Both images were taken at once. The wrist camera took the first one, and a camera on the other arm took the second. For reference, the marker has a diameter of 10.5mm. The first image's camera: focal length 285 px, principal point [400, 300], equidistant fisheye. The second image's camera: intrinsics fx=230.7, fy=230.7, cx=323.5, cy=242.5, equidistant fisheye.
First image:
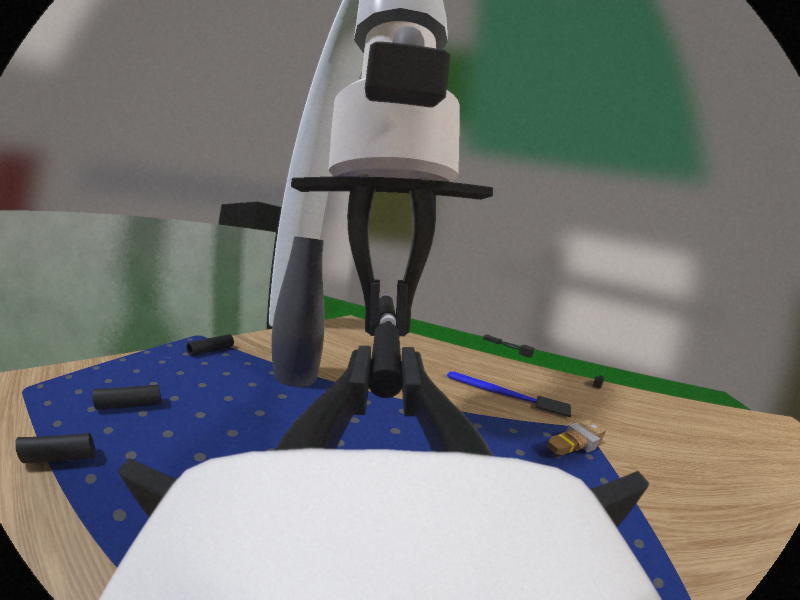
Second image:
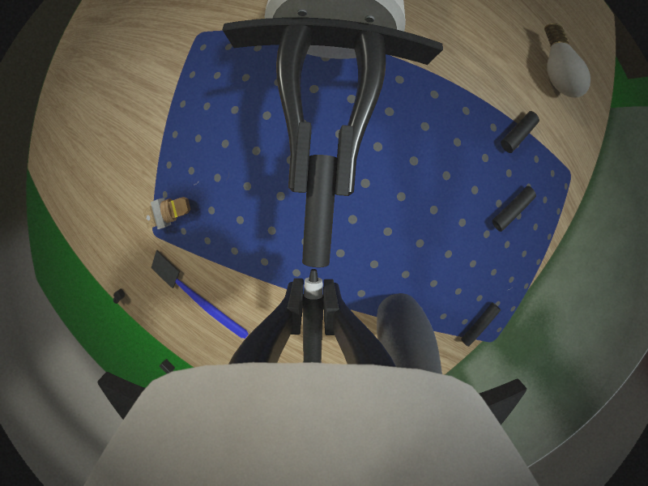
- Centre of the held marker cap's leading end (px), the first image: [386, 333]
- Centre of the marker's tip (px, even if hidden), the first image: [388, 327]
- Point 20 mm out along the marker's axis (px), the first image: [389, 340]
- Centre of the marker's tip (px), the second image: [313, 270]
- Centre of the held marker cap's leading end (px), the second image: [315, 263]
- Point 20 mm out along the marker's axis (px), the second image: [314, 232]
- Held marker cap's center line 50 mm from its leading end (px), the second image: [322, 166]
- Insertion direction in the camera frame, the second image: [-0.03, 0.97, 0.24]
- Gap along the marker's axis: 2.7 mm
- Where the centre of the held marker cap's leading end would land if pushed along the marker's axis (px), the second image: [315, 268]
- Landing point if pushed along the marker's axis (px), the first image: [386, 332]

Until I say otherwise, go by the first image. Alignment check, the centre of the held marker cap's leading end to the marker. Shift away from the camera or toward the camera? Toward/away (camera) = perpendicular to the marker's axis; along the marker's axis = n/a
Toward

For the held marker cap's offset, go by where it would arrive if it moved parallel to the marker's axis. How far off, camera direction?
2.6 mm too far from the camera.

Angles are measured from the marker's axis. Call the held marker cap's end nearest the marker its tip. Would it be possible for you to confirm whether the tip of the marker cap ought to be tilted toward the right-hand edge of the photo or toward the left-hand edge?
It ought to be tilted toward the left-hand edge.

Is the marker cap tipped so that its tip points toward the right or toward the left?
Its tip points toward the right.

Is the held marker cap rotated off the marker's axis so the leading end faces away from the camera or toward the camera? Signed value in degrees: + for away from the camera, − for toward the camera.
-2
